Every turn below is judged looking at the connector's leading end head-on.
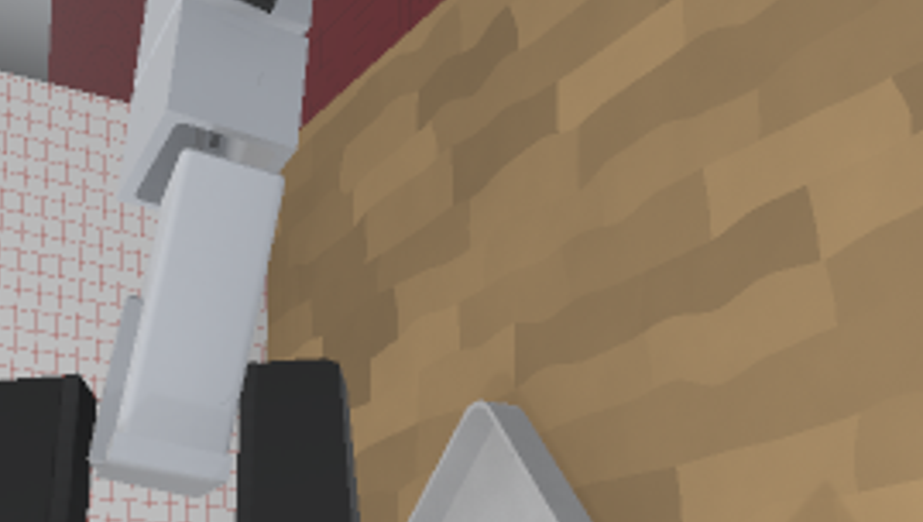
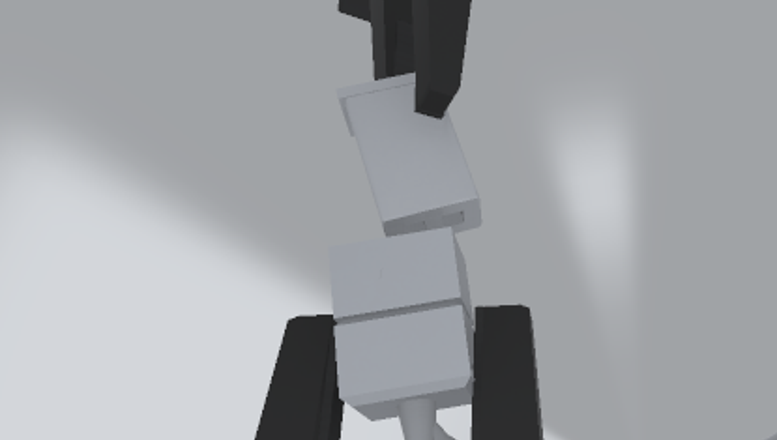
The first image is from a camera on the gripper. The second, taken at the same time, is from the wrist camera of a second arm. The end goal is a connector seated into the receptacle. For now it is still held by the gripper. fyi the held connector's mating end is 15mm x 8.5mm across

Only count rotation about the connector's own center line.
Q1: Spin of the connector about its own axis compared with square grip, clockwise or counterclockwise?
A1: Counterclockwise
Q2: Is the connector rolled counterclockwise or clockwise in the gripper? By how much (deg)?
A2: Counterclockwise, 22°
